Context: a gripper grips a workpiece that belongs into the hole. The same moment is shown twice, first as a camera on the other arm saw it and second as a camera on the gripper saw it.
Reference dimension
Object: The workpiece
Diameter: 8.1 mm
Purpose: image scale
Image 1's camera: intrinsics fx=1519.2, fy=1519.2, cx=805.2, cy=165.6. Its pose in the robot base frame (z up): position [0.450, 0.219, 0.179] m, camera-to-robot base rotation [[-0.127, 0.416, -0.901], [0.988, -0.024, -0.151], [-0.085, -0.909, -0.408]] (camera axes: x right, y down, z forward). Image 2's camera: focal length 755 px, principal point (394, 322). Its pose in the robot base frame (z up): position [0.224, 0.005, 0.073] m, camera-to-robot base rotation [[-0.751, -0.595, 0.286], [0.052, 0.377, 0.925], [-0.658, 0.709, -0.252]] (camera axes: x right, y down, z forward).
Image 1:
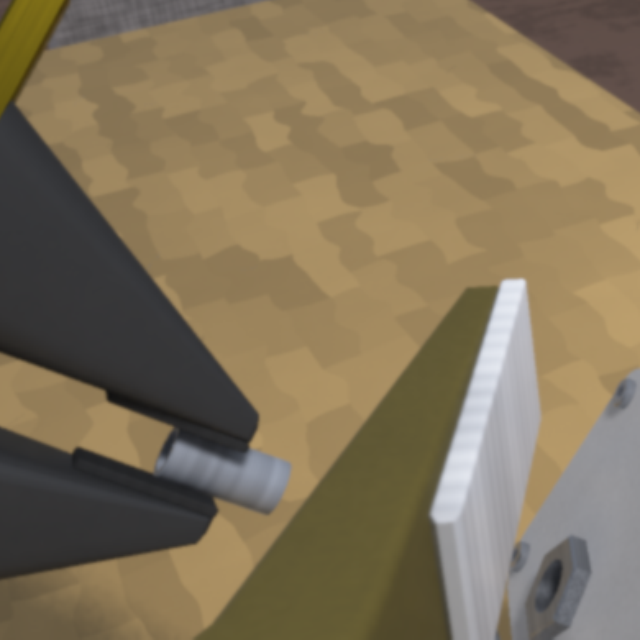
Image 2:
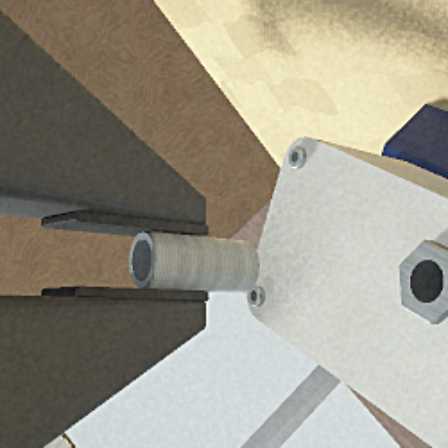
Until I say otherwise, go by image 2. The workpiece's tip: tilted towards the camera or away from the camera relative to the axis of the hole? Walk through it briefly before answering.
Tip at (244, 267)
10 mm back along its center line: (185, 263)
If it were straight, that would be at (188, 263)
The difference has a component of 3.0 px away from the camera
At about 3.98 px/mm, that's 3.0 / 3.98 = 0.8 mm
Its tail end leans asin(0.8 / 10) = 5° that way, so its tip points towards the camera
Final answer: towards
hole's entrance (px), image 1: (548, 585)
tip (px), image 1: (277, 488)
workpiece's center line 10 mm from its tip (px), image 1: (211, 465)
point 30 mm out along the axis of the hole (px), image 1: (372, 521)
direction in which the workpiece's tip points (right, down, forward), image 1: [0.78, 0.42, 0.46]
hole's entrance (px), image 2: (426, 281)
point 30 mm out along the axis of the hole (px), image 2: (315, 273)
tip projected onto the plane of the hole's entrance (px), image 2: (426, 280)
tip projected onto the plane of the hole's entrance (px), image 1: (547, 587)
